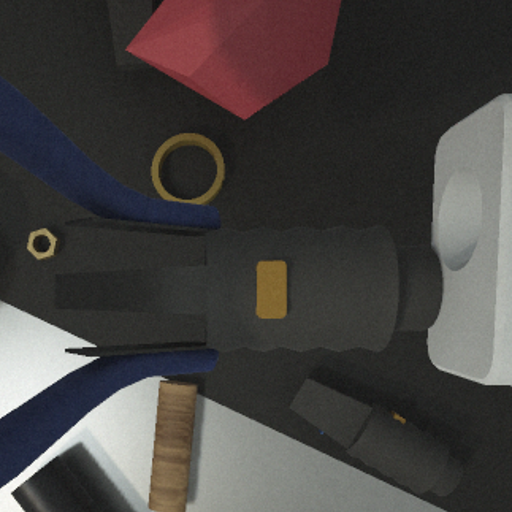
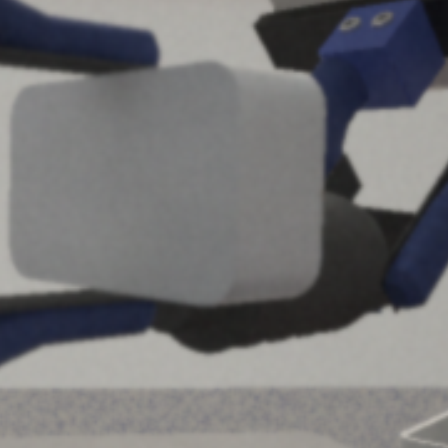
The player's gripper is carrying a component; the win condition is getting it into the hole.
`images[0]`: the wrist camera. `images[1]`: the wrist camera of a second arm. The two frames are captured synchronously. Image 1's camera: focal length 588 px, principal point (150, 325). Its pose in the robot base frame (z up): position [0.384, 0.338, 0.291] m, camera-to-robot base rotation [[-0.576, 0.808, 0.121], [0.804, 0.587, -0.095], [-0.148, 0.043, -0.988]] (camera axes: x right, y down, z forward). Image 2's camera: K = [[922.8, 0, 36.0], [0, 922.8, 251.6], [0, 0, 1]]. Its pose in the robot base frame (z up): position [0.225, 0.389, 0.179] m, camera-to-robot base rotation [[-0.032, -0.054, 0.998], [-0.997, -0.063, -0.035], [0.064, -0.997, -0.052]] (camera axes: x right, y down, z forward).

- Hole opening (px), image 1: (458, 219)
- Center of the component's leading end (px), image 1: (425, 288)
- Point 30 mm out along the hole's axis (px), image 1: (280, 219)
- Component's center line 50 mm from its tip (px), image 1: (168, 290)
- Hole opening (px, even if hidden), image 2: (218, 195)
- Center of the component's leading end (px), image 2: (158, 279)
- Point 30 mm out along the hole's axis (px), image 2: (350, 195)
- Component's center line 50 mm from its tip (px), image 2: (354, 258)
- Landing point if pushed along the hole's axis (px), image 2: (156, 279)
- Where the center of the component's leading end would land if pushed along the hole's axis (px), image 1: (427, 288)
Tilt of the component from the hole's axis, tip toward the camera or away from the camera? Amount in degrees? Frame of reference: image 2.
Toward, 1°
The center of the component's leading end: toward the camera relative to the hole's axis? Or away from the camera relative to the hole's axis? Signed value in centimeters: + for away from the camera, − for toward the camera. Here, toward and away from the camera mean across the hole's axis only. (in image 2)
1.27
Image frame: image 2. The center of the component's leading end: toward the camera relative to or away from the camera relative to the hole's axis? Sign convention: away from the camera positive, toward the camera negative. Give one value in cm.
1.27
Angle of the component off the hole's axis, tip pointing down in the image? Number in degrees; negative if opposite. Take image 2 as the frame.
1
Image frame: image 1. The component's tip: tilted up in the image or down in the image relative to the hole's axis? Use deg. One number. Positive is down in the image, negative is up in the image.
-1
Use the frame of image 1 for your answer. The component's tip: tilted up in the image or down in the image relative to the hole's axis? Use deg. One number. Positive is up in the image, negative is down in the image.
1
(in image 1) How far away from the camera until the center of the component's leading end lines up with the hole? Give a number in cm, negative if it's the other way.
-1.18
